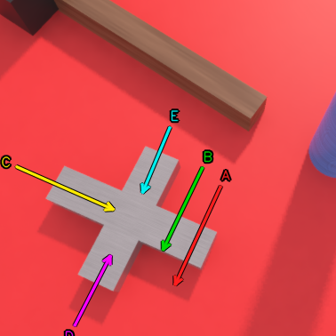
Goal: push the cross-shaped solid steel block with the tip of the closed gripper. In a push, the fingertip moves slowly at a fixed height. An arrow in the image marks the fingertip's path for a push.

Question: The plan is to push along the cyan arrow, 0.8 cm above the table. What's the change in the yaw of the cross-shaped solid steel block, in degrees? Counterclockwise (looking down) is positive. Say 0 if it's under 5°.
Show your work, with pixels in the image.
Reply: The push goes from [169, 127] to [142, 192].
In the image, it goes mostly down.
The center of mass is at [132, 217].
The push's line passes through the center of mass.
Pushing down, through the center of mass, slides it with almost no turn.
Answer: 0
